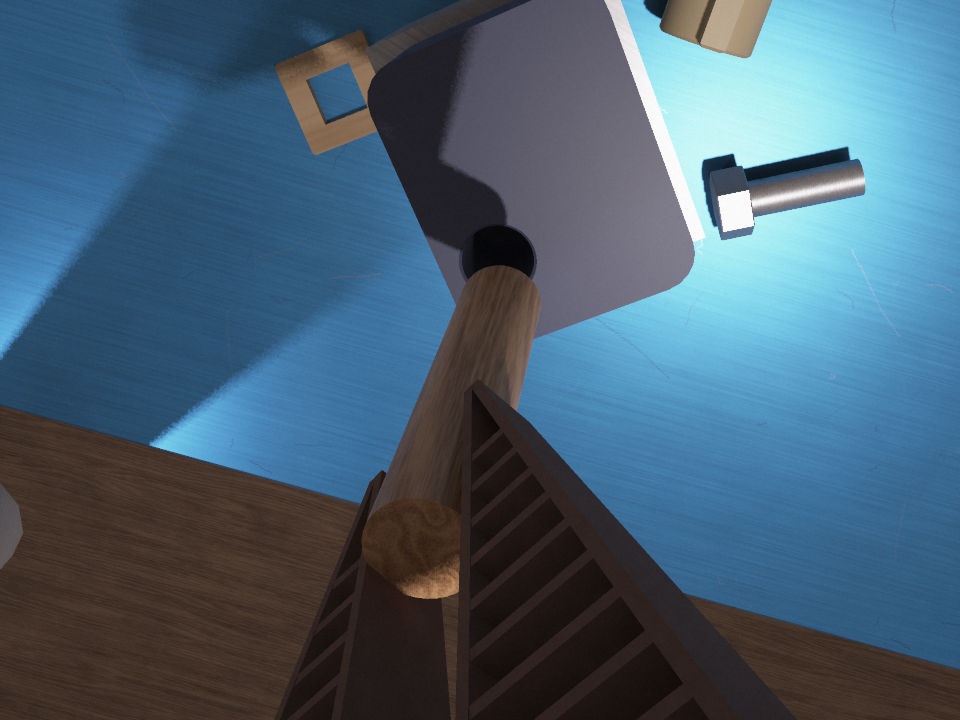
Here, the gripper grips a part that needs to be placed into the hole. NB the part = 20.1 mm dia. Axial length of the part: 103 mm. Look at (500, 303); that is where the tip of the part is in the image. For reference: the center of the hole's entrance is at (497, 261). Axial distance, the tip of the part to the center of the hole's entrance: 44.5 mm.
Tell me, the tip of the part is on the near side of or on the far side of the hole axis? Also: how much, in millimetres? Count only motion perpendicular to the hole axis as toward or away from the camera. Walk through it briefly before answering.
Leading end at (500, 303), hole at (497, 261)
Gap along the axis ≈ 44.5 mm
Pushed straight in, it lands at (510, 252)
Its miss has a component of 11.2 px to the near side
Scale that way ≈ 3.33 px/mm
Offset = 11.2 / 3.33 = 3.4 mm
Final answer: 3.4 mm to the near side
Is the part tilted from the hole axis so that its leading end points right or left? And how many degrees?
3° right
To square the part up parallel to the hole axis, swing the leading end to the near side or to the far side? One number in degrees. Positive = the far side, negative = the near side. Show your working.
If it were straight, the part would be seen about 19° from end-on
It's seen about 24° from end-on
Its tail end leans 24 - 19 = 5° to the far side, so its leading end points to the near side
Final answer: 5
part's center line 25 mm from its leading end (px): (486, 346)
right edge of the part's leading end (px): (540, 311)
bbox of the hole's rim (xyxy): [461, 226, 534, 296]
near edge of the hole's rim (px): (504, 226)
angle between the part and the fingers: 11°
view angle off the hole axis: 17°
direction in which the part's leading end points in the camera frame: [0.14, -0.44, 0.89]
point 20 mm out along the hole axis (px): (493, 282)
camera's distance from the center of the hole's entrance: 30.9 cm
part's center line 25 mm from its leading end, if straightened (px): (494, 338)
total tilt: 6°
